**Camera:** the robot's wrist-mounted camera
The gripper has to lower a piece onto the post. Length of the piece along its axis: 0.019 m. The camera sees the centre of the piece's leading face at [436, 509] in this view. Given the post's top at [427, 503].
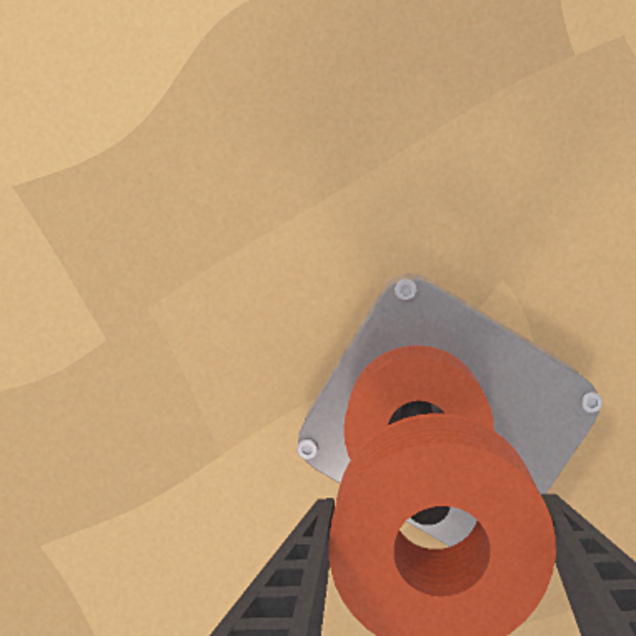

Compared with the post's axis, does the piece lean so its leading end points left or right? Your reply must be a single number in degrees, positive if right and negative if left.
0

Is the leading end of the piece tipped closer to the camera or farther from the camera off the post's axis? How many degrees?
0°

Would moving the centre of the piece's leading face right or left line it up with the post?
left

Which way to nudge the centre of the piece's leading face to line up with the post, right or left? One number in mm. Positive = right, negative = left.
-1.7

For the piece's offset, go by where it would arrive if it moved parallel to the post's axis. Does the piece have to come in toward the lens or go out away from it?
in

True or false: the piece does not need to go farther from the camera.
True
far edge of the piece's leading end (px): [448, 600]
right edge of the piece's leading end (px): [535, 496]
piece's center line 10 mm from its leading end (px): [439, 530]
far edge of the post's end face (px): [430, 525]
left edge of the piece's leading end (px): [337, 521]
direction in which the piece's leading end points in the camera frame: [0.01, -0.16, 0.99]
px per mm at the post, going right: 4.5
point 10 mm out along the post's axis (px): [430, 524]
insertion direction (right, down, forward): [0.00, -0.15, 0.99]
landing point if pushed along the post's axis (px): [436, 508]
